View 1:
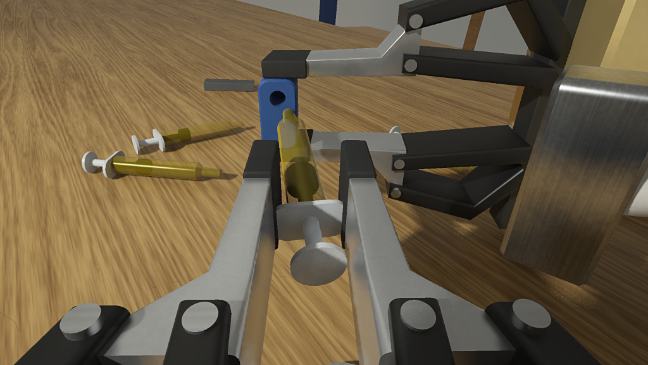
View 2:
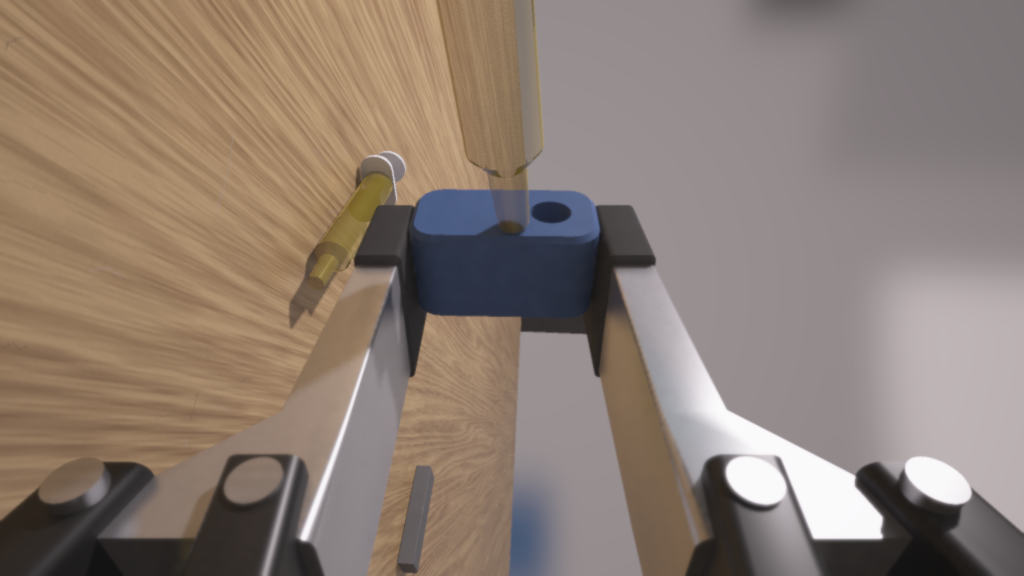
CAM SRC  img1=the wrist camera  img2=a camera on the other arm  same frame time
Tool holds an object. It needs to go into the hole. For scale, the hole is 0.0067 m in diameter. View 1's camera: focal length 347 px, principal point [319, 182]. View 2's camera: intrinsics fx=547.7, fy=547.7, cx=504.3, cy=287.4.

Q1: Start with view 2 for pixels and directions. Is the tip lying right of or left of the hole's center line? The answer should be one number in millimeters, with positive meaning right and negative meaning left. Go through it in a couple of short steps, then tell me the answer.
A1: Tip at [514, 223], hole at [550, 212]
Gap along the axis ≈ 0.5 mm
Pushed straight in, it lands at [514, 225]
Its miss has a component of 36.3 px left
Scale that way ≈ 6.32 px/mm
Offset = 36.3 / 6.32 = 5.7 mm
Final answer: -5.7
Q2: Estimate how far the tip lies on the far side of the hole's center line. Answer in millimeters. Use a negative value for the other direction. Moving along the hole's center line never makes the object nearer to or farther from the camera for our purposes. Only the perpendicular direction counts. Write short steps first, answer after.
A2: View 2: tip at [514, 223], hole at [550, 212]
View 1: tip at [288, 113], hole at [277, 98]
Let g be the gap along the axis, d the offset away from view 2's camera, and s the offset to the right in view 2
s ≈ -5.7 mm
In view 2 it looks -2.0 mm out along the axis: 0.85 g + 0.52 d + 0.02 s = -2.0
In view 1 it looks 5.7 mm across the axis (right is positive): -0.97 d - 0.26 s = 5.7
Solving: g = 0.4 mm, d = -4.3 mm
Final answer: -4.3
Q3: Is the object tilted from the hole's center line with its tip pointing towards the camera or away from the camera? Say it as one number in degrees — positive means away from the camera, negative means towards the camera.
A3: 8
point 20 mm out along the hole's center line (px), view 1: [273, 115]
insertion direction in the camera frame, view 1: [-0.03, -0.51, 0.86]
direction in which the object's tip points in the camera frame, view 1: [-0.16, -0.59, 0.79]
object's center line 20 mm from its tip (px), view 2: [498, 104]
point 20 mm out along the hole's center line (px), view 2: [558, 87]
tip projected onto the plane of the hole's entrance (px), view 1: [288, 113]
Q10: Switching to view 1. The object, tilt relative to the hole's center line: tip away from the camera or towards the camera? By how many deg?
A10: 4 degrees towards
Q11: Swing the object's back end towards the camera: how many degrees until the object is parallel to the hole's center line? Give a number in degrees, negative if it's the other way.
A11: 4
